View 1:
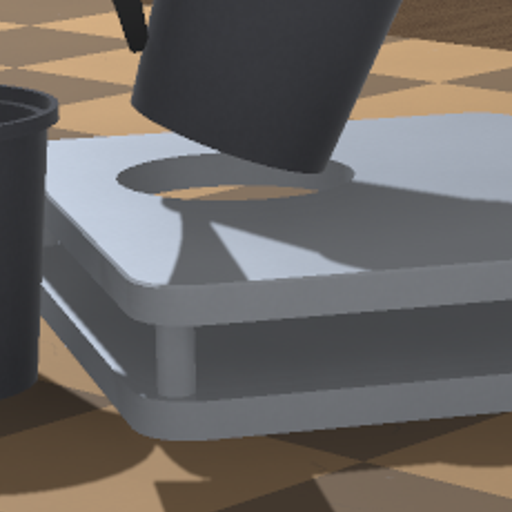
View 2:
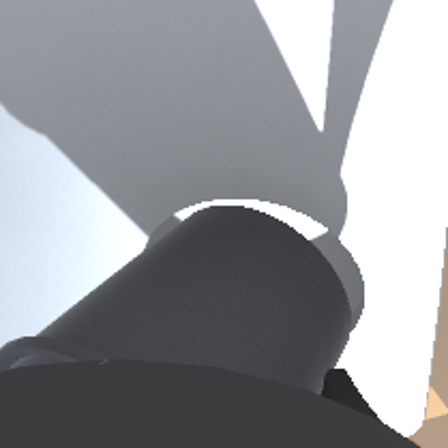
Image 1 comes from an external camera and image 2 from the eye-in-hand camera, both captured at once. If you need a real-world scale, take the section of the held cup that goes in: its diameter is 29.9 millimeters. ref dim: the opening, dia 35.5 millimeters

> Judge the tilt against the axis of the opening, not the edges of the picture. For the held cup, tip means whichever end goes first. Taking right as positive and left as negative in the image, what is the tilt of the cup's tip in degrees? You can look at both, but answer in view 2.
20°
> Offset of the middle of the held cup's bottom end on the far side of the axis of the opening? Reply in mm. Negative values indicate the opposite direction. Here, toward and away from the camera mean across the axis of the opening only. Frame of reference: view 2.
-6.8
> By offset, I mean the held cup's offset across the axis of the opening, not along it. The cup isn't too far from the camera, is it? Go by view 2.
No, it isn't.
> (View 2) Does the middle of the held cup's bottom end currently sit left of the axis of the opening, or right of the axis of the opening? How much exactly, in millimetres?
right, 1.1 mm
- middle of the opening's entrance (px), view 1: (235, 175)
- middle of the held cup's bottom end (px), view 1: (228, 134)
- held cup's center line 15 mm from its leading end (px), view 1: (261, 36)
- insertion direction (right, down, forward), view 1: [0.01, 0.93, 0.36]
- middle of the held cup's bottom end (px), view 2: (257, 293)
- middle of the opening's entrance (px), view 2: (251, 288)
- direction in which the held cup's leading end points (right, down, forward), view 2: [0.53, -0.64, 0.55]
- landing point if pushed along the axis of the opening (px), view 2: (265, 259)
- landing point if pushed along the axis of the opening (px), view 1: (229, 184)
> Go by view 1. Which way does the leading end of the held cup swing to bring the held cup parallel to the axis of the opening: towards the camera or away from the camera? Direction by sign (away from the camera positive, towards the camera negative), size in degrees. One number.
0
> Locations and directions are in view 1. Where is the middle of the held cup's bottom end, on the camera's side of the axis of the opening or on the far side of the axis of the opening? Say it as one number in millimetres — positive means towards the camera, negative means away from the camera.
+6.8
